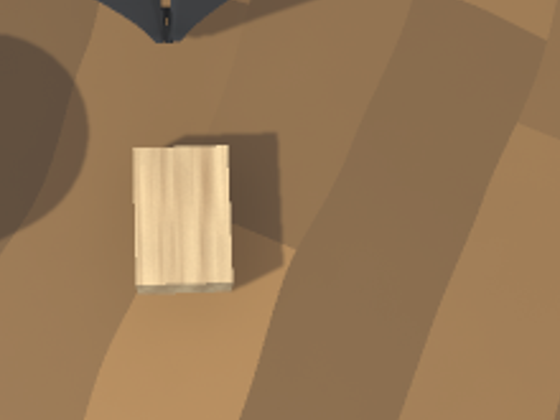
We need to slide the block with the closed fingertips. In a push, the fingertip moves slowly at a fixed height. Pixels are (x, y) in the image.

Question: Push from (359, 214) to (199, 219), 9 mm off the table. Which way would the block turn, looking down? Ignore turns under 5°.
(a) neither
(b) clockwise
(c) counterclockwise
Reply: a

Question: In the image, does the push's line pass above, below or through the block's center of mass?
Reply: Through it

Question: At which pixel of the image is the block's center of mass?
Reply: (182, 220)

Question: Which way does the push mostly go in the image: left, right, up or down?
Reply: left
